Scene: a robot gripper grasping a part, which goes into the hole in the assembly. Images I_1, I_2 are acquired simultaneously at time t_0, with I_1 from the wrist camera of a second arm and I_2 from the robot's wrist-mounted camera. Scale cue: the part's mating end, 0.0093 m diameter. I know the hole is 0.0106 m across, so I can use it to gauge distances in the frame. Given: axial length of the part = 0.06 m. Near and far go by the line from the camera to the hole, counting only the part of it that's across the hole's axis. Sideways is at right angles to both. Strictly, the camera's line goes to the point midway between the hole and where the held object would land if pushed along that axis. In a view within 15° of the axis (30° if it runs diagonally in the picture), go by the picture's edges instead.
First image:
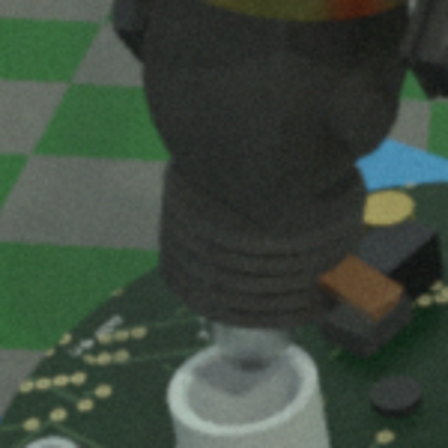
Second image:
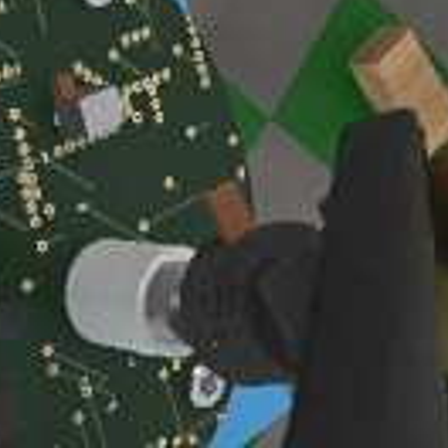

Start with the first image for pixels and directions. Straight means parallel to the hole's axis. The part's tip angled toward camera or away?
away
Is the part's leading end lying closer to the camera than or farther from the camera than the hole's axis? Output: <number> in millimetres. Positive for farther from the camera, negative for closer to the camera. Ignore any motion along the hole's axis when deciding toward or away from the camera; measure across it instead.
1.8
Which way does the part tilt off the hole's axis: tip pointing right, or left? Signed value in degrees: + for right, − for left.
-11
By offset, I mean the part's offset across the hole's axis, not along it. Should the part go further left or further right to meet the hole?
left
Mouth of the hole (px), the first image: (242, 385)
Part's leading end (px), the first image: (249, 351)
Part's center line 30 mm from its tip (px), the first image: (274, 94)
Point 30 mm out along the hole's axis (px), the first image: (190, 111)
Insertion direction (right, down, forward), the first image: [0.11, 0.84, 0.53]
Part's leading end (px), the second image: (182, 316)
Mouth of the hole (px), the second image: (178, 302)
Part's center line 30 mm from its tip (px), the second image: (368, 290)
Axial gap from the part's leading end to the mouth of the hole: 2.2 mm
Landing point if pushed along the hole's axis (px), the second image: (168, 314)
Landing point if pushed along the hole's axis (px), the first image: (253, 370)
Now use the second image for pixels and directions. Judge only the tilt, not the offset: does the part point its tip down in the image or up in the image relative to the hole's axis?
Down
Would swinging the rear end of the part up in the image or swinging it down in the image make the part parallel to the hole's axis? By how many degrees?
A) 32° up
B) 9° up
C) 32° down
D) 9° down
D
